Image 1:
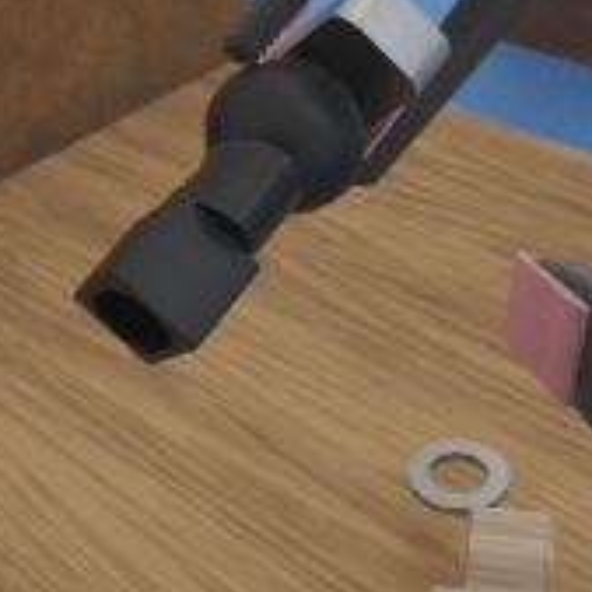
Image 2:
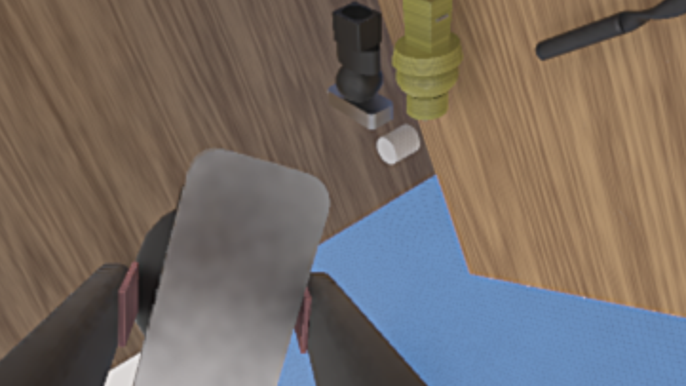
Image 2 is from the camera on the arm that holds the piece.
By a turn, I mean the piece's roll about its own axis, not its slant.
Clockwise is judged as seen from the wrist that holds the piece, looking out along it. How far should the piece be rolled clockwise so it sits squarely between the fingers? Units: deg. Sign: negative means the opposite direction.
-13
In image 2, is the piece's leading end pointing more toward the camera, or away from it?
Away
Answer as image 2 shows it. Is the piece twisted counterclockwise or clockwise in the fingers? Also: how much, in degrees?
13° clockwise
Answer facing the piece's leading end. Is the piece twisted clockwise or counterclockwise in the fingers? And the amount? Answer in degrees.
13° counterclockwise
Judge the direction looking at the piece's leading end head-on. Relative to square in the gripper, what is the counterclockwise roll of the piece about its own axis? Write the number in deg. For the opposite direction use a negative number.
+13
